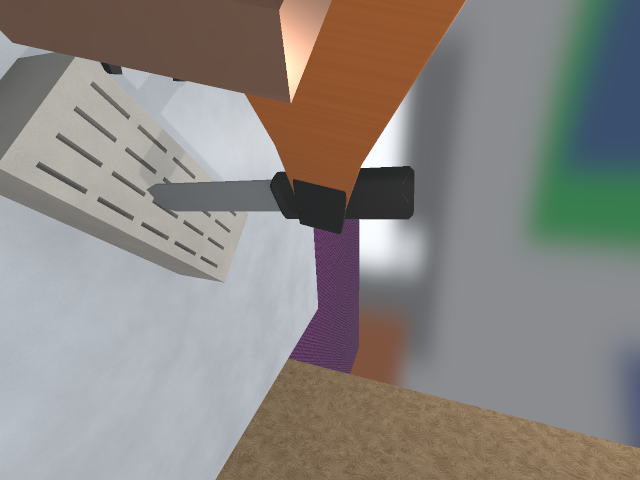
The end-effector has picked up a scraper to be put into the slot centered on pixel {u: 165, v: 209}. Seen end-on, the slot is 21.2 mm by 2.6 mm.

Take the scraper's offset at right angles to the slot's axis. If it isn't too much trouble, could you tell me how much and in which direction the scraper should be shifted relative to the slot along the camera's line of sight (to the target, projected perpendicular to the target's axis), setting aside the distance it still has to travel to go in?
19 mm away from the camera
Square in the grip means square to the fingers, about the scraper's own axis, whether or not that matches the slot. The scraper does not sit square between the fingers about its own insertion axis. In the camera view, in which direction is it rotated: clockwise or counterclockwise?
Clockwise
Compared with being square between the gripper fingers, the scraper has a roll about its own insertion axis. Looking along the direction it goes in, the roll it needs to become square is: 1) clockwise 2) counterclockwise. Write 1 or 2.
2
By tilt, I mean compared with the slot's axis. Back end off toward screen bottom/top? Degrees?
Toward screen top, 4°
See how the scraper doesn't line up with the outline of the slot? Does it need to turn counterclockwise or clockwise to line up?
counterclockwise
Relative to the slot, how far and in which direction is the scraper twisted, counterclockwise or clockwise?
It's twisted 14° clockwise.
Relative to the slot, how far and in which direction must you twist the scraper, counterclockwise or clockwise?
Twist it 14° counterclockwise.
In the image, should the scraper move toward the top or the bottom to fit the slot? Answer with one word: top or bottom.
bottom
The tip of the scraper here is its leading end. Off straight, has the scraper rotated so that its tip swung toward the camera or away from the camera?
Toward the camera
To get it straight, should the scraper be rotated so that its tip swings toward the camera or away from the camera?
Away from the camera
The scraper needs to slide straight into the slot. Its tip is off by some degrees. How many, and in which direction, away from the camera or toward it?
2 degrees, toward the camera.
